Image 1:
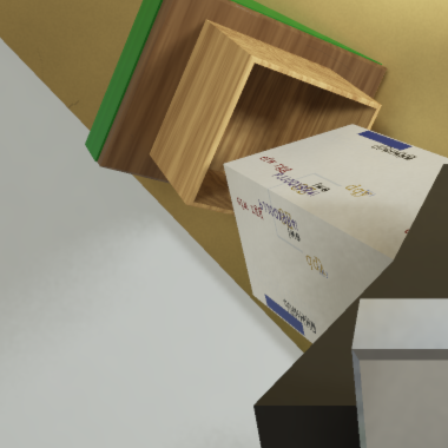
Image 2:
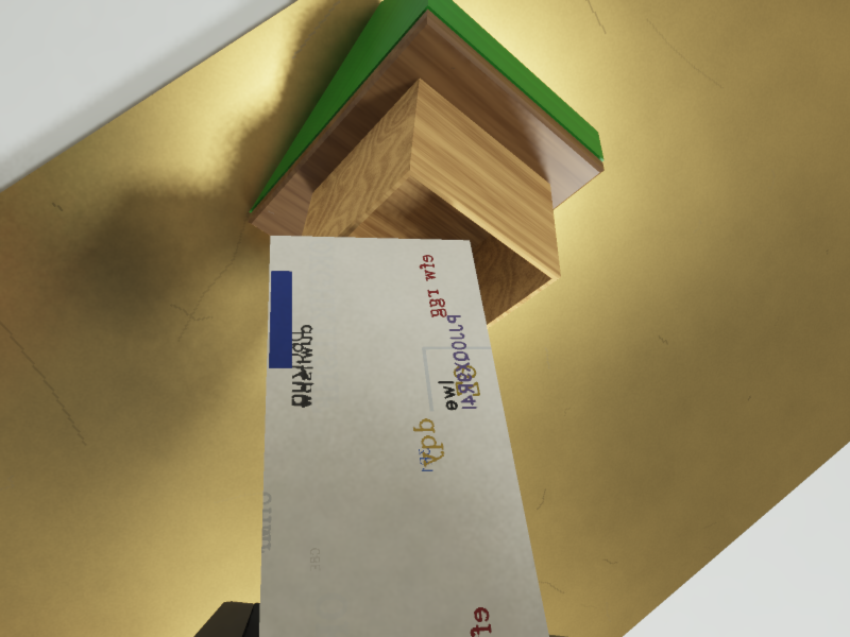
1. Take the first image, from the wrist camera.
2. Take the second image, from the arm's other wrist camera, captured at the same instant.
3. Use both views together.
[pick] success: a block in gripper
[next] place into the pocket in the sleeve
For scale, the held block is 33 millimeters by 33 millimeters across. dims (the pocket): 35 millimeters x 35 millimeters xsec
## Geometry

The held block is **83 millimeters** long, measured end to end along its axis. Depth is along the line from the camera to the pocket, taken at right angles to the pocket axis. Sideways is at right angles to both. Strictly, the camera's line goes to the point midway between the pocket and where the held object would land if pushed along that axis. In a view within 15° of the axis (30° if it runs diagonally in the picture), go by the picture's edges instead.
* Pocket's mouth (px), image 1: (289, 153)
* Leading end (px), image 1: (303, 208)
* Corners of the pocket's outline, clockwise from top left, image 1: (254, 62), (376, 108), (319, 230), (193, 201)
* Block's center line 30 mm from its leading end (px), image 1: (370, 246)
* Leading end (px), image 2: (364, 301)
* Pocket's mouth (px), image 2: (422, 281)
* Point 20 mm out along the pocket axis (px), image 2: (416, 360)
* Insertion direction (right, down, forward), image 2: [0.05, -0.73, 0.68]
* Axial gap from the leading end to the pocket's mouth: 9 mm
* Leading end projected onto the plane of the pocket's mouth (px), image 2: (369, 268)
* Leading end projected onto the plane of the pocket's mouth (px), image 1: (288, 192)

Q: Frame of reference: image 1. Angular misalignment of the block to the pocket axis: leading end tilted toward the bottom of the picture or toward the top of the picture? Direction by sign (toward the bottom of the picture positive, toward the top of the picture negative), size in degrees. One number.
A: 9

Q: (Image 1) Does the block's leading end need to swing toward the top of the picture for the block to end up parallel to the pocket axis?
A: Yes

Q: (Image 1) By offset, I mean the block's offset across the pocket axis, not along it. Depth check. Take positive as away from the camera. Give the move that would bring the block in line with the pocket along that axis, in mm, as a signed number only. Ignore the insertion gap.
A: -8

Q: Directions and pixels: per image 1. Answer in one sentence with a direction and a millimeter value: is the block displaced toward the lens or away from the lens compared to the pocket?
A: It is displaced 8 mm away from the lens.

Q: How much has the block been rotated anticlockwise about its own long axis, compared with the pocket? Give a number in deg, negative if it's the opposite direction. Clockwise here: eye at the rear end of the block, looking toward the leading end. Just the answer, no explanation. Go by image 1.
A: 32

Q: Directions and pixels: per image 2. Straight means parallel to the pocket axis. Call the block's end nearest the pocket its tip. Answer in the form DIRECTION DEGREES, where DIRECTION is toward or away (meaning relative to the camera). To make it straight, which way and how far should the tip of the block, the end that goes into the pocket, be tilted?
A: away 5

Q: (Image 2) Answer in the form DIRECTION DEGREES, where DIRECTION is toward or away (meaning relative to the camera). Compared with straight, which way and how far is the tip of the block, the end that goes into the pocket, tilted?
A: toward 5
